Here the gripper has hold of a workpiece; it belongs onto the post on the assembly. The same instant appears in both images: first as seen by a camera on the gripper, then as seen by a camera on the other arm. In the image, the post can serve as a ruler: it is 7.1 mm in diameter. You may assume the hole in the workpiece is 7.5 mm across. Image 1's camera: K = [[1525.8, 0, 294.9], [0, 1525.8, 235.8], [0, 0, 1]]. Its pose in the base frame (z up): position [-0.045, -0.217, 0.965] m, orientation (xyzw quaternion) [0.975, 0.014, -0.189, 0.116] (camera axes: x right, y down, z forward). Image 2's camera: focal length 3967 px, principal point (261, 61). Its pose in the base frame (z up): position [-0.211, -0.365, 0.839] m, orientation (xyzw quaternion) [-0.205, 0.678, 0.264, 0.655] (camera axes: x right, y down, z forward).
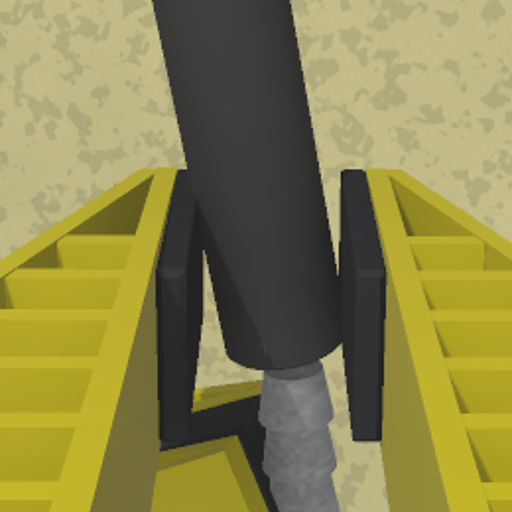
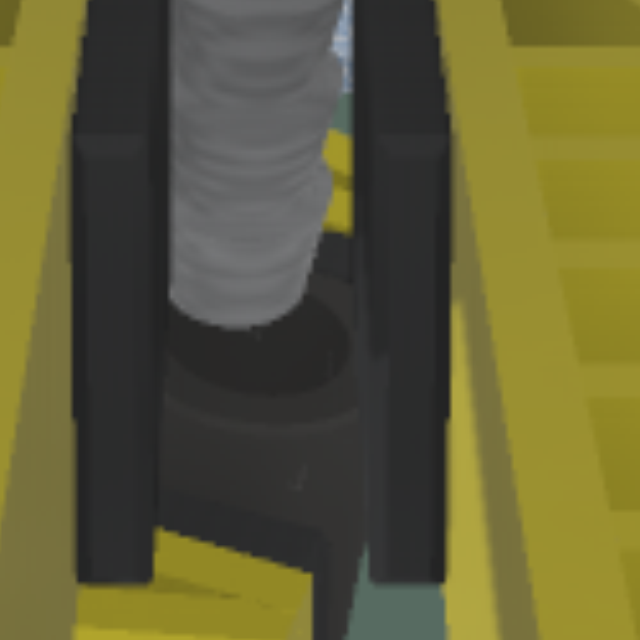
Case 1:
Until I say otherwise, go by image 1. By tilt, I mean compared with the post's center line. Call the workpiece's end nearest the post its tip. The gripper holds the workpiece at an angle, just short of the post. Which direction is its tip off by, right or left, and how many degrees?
Right, 6 degrees
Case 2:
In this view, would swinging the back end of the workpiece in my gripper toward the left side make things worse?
Yes
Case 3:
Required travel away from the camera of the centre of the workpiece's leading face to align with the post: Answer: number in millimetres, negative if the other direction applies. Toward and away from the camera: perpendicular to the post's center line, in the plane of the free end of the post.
-1.2
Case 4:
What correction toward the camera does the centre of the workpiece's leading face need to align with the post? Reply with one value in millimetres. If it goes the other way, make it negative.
1.2
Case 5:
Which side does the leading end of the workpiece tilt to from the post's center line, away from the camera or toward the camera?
away
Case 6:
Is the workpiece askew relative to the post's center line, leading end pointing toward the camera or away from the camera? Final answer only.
away
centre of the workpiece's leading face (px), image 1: (286, 341)
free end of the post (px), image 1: (293, 367)
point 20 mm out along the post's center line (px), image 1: (278, 162)
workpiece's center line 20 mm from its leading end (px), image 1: (248, 141)
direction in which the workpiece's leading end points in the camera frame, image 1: [0.17, 0.91, 0.39]
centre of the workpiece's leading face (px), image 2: (255, 334)
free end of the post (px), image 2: (232, 278)
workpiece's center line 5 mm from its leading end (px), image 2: (238, 434)
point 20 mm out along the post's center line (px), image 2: (206, 638)
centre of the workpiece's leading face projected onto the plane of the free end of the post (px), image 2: (258, 294)
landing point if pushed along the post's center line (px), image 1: (288, 362)
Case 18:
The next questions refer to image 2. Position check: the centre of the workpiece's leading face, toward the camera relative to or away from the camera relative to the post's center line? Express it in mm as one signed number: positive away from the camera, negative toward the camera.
-0.8
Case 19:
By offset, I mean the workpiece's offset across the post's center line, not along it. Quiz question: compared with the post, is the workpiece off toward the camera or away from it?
Toward it
